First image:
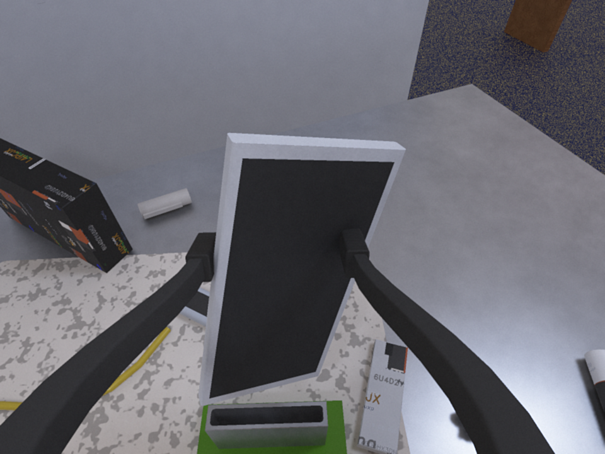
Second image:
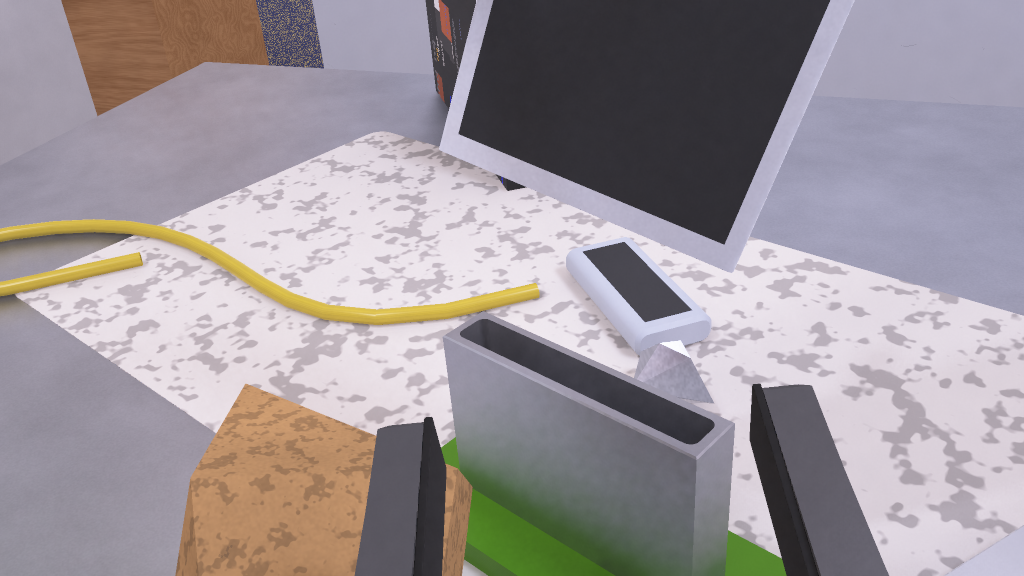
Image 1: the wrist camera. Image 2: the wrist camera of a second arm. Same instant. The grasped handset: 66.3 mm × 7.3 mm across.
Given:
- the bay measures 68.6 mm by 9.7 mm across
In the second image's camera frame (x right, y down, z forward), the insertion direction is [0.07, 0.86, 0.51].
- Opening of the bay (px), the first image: (266, 415)
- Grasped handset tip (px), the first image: (262, 384)
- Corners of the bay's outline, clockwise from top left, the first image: (211, 408), (322, 405), (323, 422), (209, 426)
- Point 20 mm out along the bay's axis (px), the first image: (264, 405)
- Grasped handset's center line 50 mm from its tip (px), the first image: (278, 319)
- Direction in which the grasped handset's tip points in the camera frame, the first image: [-0.21, 0.82, 0.54]
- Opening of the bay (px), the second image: (576, 374)
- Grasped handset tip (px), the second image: (584, 204)
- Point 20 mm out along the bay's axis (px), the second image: (573, 300)
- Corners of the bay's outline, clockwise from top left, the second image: (456, 334), (483, 317), (719, 423), (693, 447)
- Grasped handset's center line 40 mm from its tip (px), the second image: (649, 15)
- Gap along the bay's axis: 41.4 mm
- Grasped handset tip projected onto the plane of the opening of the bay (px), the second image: (590, 366)
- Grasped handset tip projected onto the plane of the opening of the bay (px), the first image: (268, 407)
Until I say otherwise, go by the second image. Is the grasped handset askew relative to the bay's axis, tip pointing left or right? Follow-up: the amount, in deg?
Left, 19°
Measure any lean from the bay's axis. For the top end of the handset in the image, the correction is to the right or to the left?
left
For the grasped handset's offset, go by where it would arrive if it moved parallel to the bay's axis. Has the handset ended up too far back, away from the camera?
Yes
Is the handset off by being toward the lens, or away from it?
Away from the lens, 3.0 mm.
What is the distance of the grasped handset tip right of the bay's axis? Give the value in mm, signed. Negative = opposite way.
3.2
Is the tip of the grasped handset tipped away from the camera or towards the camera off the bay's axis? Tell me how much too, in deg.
Towards, 3°
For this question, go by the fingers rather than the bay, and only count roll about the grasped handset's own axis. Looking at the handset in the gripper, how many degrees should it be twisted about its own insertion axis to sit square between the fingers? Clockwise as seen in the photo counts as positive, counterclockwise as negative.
22°
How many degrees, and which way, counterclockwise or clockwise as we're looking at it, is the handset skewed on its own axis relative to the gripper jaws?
22 degrees counterclockwise
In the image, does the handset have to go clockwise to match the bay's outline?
Yes.
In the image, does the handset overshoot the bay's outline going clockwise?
No.
